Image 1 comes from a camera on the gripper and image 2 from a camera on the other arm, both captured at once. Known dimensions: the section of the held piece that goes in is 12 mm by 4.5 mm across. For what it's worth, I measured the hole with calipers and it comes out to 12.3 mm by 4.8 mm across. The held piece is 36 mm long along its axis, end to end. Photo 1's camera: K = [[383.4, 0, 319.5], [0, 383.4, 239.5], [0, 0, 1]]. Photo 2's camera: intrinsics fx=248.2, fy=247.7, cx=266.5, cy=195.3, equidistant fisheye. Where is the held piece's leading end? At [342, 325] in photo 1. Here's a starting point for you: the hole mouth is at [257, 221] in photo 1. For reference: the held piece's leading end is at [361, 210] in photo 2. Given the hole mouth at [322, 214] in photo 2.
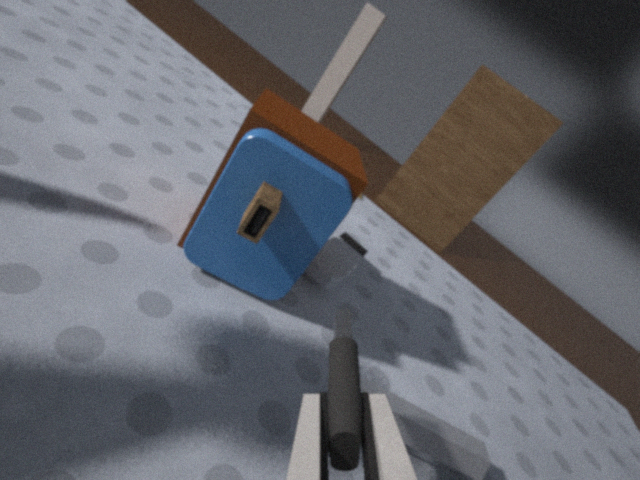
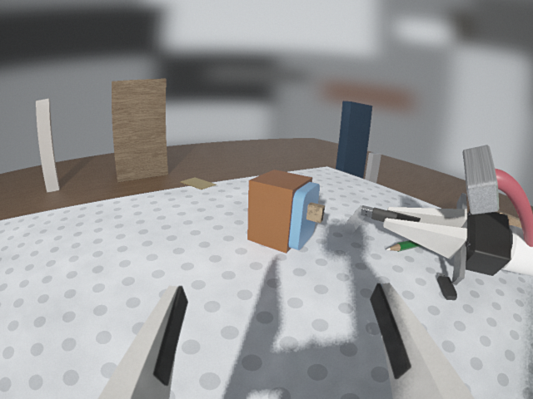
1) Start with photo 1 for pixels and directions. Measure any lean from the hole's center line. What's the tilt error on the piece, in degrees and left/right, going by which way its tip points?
2° right

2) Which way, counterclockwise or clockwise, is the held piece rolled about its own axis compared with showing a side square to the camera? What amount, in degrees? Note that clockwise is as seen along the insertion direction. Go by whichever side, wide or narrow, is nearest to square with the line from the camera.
clockwise, 3°

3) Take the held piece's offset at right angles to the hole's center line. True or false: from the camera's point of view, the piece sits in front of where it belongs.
False

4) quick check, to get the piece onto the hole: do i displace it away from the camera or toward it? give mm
toward the camera, 13.1 mm

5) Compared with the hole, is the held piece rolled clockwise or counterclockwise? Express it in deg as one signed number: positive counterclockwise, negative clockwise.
33

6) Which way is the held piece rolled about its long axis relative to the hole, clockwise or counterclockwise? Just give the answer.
counterclockwise

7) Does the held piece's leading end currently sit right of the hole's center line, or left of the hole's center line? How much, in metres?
right, 0.0283 m

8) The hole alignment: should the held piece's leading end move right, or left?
left

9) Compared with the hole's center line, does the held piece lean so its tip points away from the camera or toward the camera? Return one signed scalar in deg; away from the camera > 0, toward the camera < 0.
1
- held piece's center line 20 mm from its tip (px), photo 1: [343, 384]
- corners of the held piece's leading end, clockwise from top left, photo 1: [334, 308], [351, 309], [349, 342], [333, 341]
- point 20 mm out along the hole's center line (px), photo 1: [247, 254]
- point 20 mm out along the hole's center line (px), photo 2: [343, 219]
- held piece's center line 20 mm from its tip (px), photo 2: [380, 215]
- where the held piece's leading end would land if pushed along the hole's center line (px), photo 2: [332, 203]
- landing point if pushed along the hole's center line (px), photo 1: [337, 262]

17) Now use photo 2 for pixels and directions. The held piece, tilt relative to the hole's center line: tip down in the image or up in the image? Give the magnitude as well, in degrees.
up, 1°

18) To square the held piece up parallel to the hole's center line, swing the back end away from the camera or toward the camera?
away

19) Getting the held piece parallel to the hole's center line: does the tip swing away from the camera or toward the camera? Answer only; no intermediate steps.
toward
